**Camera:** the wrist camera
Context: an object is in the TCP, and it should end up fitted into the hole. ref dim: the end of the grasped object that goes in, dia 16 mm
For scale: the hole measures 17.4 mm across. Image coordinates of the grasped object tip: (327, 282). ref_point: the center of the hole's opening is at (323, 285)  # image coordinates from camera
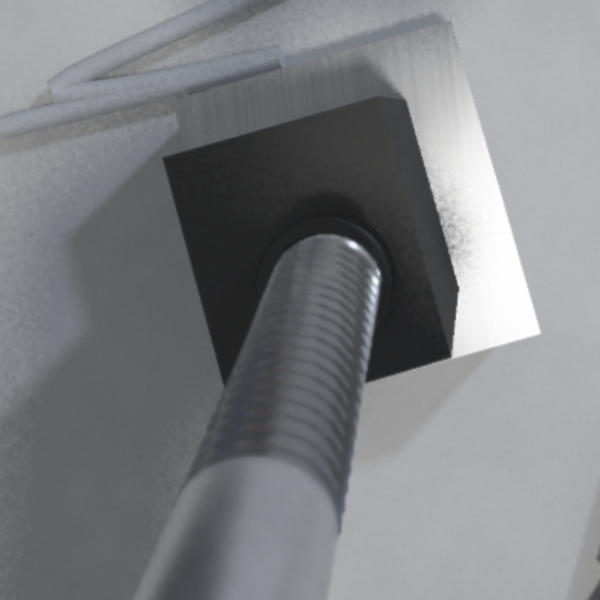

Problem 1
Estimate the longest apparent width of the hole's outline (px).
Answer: 107 px

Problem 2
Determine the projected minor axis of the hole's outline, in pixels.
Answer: 105 px

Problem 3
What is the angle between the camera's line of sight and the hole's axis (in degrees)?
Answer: 14°

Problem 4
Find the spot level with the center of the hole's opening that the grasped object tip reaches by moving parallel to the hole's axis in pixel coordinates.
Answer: (344, 263)

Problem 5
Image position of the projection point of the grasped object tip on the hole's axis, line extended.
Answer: (304, 306)

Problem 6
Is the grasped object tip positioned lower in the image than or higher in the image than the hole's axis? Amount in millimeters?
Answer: higher, 3.5 mm

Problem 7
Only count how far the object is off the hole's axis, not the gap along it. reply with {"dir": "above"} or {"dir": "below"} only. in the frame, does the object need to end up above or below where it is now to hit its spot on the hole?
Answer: {"dir": "below"}

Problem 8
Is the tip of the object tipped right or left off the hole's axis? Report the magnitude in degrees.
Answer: left, 1°

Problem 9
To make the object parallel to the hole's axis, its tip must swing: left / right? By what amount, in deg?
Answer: right, 1°

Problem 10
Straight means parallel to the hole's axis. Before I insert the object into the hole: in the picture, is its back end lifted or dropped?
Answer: Dropped

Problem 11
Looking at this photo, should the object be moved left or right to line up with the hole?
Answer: It should be moved left.

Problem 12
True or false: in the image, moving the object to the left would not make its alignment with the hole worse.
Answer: True
